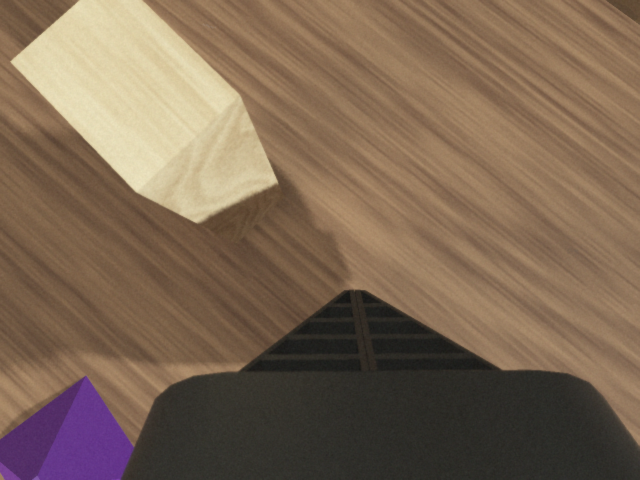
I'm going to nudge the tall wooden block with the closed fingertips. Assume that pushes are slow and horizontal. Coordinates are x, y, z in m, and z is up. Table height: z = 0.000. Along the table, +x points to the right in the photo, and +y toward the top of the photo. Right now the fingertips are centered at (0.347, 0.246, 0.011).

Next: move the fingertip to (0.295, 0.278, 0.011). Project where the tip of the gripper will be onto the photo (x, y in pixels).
(204, 208)

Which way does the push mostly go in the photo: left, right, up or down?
left

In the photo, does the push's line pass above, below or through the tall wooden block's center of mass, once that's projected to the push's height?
Below it

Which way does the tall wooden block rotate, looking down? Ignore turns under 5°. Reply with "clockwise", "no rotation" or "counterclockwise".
clockwise
